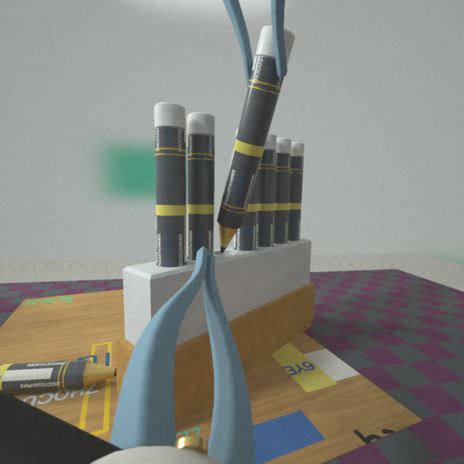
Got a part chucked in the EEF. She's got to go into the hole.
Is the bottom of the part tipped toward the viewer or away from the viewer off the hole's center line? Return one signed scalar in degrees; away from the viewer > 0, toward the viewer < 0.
19.6

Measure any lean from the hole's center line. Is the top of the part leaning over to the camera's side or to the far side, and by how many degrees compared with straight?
To the camera's side, 19.6 degrees.

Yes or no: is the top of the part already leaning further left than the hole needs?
no

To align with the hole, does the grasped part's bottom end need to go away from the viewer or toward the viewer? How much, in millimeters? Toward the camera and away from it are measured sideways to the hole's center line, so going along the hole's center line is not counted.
Unclear from this view: probably between 2 mm away and 18 mm away. I'd look again from closer, or from another side.
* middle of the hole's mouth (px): (224, 252)
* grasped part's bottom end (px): (221, 252)
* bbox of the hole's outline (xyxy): [212, 250, 237, 255]
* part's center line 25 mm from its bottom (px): (229, 223)
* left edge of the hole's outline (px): (212, 252)
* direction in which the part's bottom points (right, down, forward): [-0.23, 0.87, 0.44]
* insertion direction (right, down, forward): [-0.02, 0.99, 0.13]
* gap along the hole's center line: 2 mm
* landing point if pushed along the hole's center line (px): (221, 254)
